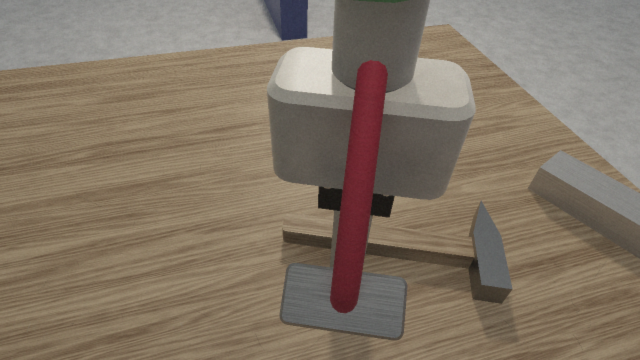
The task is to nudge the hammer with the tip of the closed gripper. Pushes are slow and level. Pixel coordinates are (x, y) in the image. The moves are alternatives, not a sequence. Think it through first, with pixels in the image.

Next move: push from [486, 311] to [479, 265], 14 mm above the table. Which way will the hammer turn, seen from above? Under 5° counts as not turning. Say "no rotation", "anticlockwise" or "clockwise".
Center of mass: [473, 254]
Looking along the push, its line passes 2 mm right of the center of mass.
That leaves almost no lever to turn it.
Answer: no rotation

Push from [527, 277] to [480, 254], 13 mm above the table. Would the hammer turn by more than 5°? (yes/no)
Center of mass: [473, 254]
Looking along the push, its line passes 2 mm right of the center of mass.
That leaves almost no lever to turn it.
Answer: no

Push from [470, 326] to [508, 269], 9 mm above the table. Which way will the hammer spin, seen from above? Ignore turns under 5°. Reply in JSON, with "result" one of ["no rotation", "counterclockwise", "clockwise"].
Center of mass: [473, 254]
Looking along the push, its line passes 28 mm right of the center of mass.
Pushing on the right turns it counterclockwise.
Answer: {"result": "counterclockwise"}

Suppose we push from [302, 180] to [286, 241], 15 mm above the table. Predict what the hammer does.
Center of mass: [473, 254]
Looking along the push, its line passes 153 mm right of the center of mass.
Pushing on the right turns it counterclockwise.
Answer: It slides, and turns counterclockwise by about 15° (seen from above).

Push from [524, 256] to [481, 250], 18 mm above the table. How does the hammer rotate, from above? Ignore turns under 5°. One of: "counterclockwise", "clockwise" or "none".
Center of mass: [473, 254]
Looking along the push, its line passes 1 mm left of the center of mass.
That leaves almost no lever to turn it.
Answer: none
